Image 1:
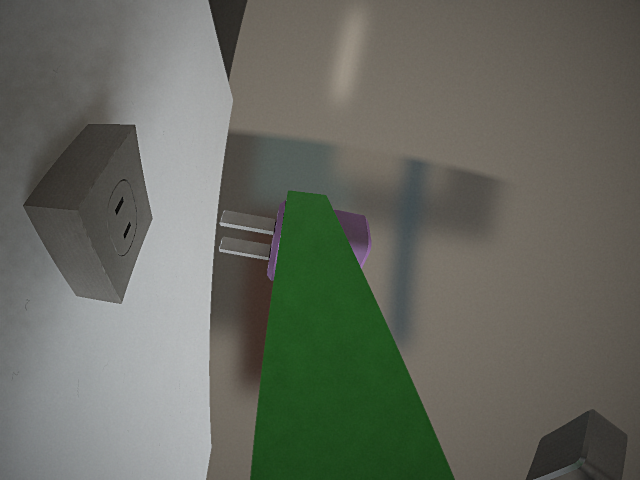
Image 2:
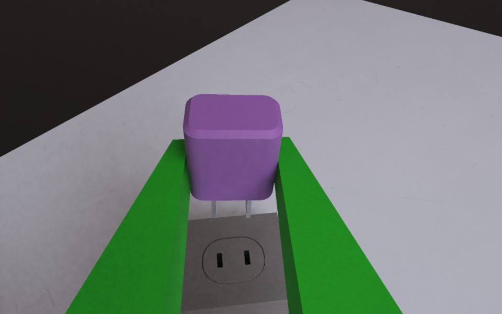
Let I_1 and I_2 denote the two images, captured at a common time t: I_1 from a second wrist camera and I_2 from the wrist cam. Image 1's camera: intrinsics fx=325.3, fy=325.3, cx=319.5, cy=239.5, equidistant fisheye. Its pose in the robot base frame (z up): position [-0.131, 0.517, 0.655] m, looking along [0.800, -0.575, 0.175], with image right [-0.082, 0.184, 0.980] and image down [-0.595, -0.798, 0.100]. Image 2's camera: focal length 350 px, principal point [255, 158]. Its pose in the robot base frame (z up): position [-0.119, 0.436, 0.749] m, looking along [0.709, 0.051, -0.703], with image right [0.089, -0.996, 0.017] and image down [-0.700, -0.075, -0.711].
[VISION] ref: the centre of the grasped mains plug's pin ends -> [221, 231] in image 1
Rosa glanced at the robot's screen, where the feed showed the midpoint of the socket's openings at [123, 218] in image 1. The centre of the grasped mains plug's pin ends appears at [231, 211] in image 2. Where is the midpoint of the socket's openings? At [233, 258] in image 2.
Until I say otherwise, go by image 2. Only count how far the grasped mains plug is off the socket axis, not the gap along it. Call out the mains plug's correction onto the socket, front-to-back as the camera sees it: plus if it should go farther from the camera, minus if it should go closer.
+1 mm

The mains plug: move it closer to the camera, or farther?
Farther

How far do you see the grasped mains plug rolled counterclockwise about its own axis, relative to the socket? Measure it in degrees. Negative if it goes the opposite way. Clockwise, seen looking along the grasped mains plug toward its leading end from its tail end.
-3.7

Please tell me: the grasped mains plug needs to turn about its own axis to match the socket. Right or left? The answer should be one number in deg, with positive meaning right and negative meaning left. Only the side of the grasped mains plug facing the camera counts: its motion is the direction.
3.7

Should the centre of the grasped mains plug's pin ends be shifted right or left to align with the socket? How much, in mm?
0 mm

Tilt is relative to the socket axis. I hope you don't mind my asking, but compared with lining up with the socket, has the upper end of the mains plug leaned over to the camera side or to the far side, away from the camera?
Camera side

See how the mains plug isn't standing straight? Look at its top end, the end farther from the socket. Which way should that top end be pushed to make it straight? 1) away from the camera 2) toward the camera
1

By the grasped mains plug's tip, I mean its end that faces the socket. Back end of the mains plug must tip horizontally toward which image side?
Left

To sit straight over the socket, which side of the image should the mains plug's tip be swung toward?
Right
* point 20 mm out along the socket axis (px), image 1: [172, 223]
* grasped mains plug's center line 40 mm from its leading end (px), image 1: [332, 250]
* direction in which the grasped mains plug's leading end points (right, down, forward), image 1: [-0.97, -0.17, -0.16]
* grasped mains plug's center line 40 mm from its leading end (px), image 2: [232, 136]
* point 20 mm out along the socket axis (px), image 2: [232, 234]
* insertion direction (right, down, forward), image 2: [-0.02, 0.71, 0.70]
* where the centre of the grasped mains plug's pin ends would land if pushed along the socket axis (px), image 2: [233, 261]
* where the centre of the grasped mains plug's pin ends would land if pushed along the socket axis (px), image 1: [122, 221]
